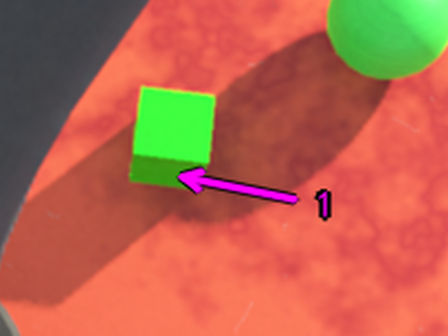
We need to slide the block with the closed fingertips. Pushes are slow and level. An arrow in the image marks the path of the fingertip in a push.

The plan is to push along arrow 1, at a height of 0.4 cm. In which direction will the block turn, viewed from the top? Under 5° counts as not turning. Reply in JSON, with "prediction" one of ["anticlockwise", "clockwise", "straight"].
{"prediction": "clockwise"}
